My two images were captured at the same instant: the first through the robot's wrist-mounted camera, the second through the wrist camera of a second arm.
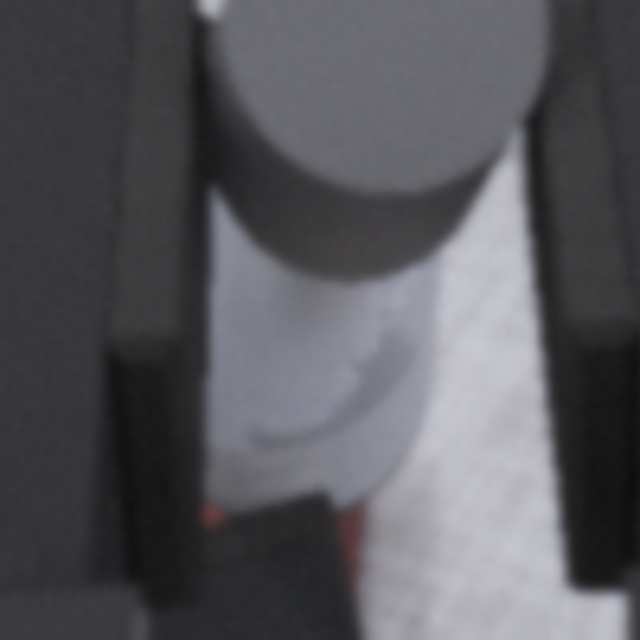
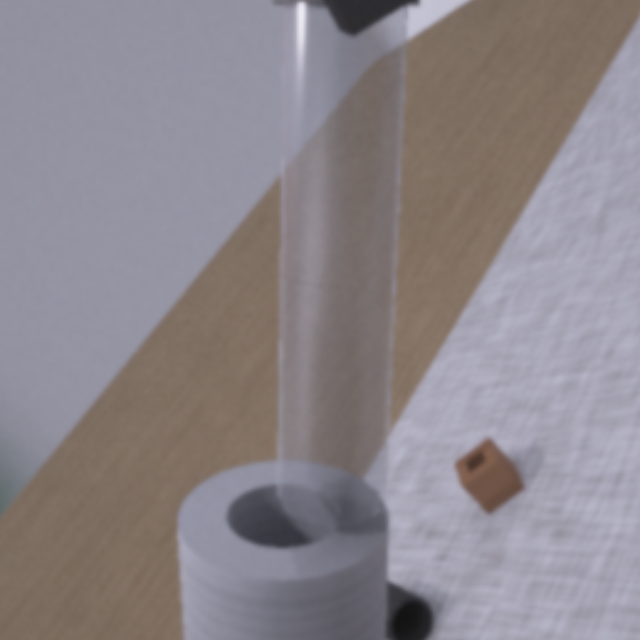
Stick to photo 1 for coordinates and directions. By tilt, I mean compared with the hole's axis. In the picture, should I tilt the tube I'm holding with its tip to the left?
No
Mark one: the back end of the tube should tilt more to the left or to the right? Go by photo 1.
left
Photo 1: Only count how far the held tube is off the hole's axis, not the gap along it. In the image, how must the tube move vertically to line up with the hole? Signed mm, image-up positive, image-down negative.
+4.4 mm
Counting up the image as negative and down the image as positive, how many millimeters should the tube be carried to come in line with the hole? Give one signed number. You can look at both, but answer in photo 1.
-4.4 mm
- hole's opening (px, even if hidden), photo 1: (267, 256)
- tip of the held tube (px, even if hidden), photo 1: (276, 337)
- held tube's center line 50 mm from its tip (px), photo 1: (362, 85)
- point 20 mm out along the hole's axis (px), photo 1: (250, 167)
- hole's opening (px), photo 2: (283, 514)
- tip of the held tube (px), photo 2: (331, 503)
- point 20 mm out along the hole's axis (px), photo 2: (280, 315)
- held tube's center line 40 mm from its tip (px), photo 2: (344, 56)
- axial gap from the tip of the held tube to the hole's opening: 1.4 mm
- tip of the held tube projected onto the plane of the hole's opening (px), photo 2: (331, 516)
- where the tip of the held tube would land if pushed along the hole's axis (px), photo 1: (277, 343)
